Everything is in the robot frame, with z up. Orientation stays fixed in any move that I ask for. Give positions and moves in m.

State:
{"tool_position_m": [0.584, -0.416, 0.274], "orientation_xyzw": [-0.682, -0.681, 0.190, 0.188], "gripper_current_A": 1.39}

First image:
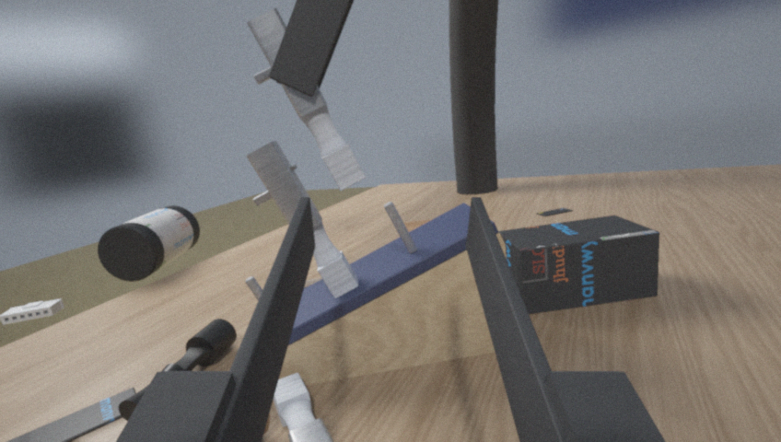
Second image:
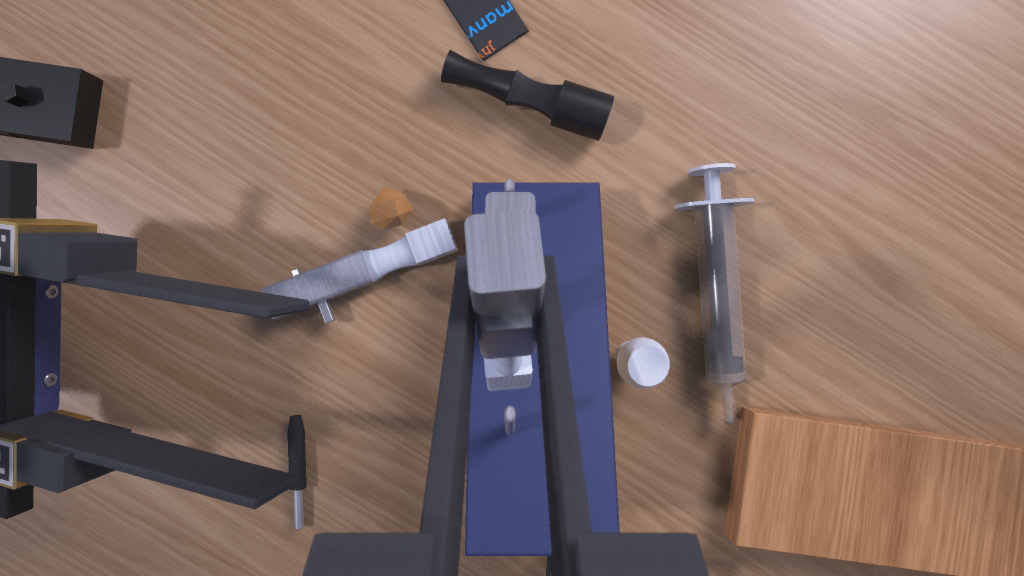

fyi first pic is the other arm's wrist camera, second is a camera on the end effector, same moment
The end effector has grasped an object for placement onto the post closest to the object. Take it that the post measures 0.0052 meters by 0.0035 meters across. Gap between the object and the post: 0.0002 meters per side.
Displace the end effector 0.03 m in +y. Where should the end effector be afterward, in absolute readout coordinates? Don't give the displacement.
[0.584, -0.386, 0.274]
